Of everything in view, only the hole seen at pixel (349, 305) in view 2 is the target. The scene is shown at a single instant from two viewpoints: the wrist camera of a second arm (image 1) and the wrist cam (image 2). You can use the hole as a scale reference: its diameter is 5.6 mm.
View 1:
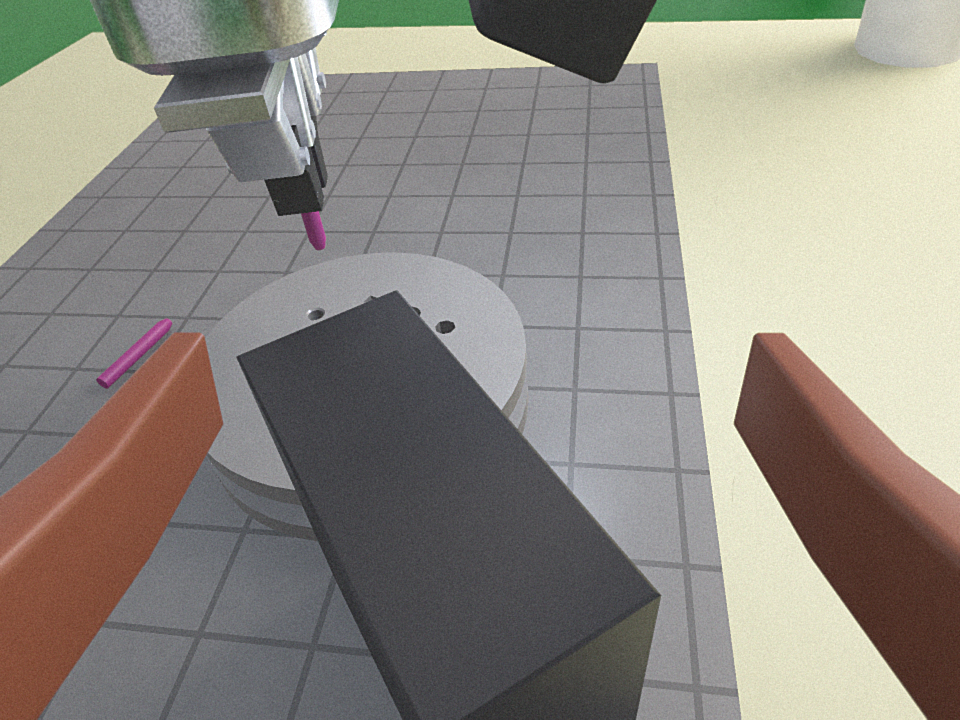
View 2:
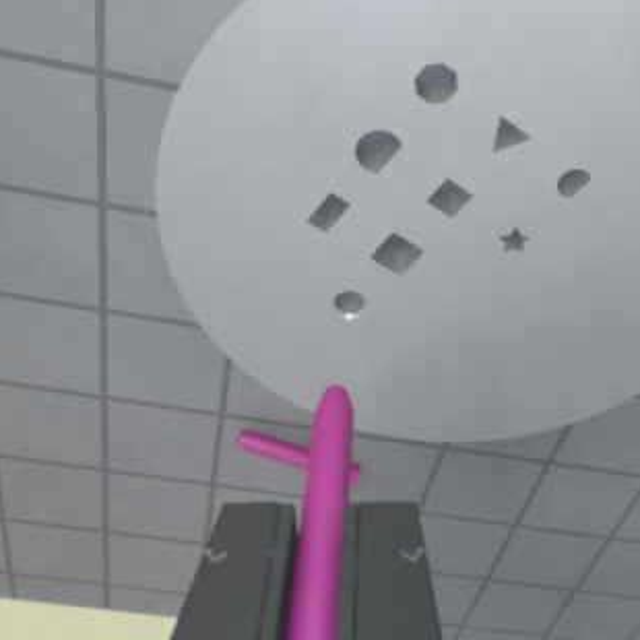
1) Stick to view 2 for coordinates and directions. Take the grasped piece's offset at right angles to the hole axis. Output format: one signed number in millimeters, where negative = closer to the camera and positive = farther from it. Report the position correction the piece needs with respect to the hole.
8.1

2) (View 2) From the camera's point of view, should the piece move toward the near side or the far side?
Toward the far side.

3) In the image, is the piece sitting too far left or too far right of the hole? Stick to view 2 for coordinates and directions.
Left

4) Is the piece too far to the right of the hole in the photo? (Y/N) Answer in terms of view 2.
N

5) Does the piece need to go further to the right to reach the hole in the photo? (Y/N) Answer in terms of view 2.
Y
